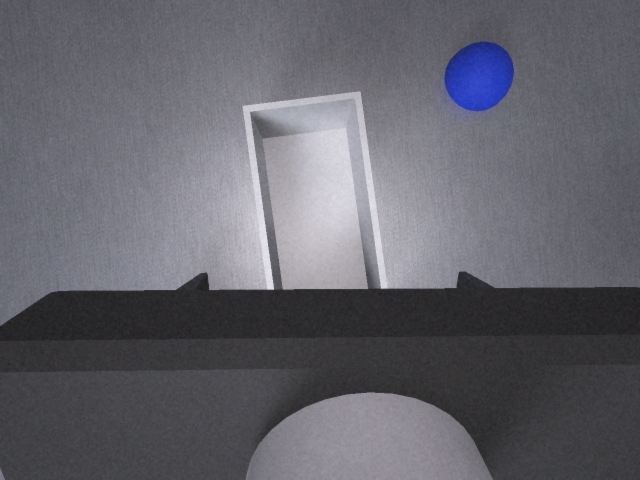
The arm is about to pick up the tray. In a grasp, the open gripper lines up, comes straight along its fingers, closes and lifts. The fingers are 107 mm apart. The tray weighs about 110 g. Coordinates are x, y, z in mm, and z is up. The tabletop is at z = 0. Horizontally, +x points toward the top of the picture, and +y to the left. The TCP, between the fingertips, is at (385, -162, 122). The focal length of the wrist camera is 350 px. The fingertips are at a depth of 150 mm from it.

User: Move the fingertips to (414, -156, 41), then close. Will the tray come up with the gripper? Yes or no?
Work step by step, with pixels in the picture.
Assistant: Open fingertips: (236, 224) and (398, 224)
Their height above the table: 41 mm
Way in: clear.
The fingers overlap it by 20 mm from their tips.
Width at the pads: 75 mm
Once gripped, the pads press on it about 10° from head-on.
Weight: about 110 g
Center of mass: (316, 218)
The pads can hold that.
Answer: Yes

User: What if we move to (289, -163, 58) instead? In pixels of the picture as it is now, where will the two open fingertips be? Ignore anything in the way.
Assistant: (240, 427) and (415, 424)

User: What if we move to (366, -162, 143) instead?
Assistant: (192, 337) and (480, 335)

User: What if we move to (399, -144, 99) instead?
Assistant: (187, 247) and (403, 246)
